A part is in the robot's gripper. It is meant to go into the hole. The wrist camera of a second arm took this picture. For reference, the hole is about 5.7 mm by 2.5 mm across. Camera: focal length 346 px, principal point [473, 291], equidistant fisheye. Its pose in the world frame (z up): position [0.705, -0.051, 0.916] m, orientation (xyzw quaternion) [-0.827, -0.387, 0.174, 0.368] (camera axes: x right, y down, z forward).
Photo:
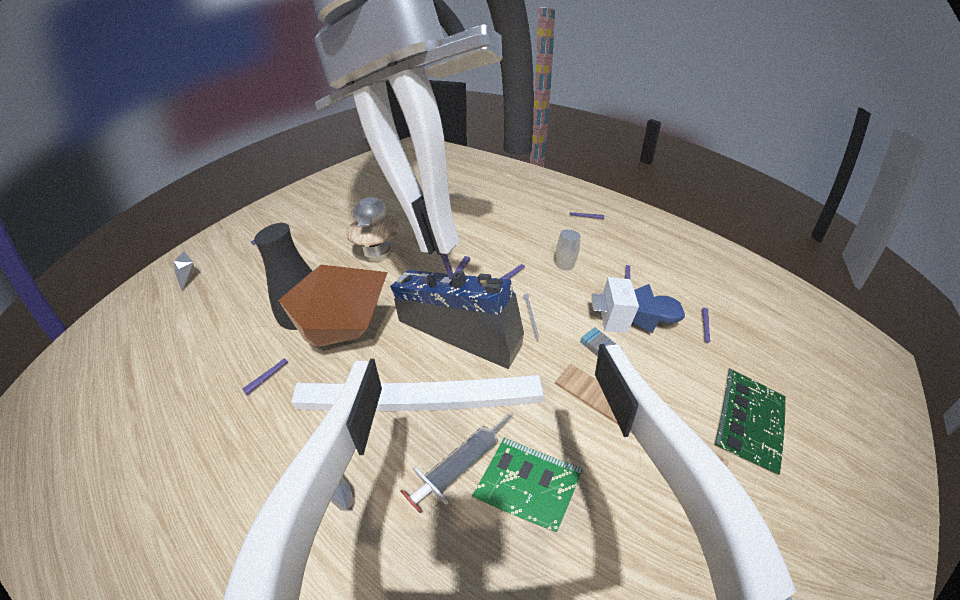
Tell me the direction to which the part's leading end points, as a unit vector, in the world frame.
[0.24, 0.10, -0.97]
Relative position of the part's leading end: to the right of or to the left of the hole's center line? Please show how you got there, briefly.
Leading end at [451, 277], hole at [457, 274]
Gap along the axis ≈ 0.5 mm
Pushed straight in, it lands at [451, 278]
Its miss has a component of 6.6 px to the left
Scale that way ≈ 1.46 px/mm
Offset = 6.6 / 1.46 = 4.5 mm
Final answer: left
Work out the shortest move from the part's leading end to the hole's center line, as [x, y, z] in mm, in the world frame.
[-0.5, 5.3, 0.4]
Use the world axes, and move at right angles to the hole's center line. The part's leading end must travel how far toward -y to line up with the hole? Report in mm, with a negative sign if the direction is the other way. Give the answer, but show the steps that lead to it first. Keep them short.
Move to the right ≈ 4.5 mm, along [0.42, 0.88, 0.20]
Move away from the viewer ≈ 2.8 mm, along [-0.87, 0.46, -0.18]
y: 4.5 × 0.88 + 2.8 × 0.46 = 5.2 mm
Final answer: -5.2
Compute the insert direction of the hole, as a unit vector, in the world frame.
[0.25, 0.10, -0.96]
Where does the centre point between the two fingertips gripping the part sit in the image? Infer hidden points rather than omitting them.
[441, 248]
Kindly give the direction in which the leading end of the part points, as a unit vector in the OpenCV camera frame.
[0.23, 0.80, 0.56]
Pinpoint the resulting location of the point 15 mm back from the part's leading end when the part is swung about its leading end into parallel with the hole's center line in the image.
[445, 258]
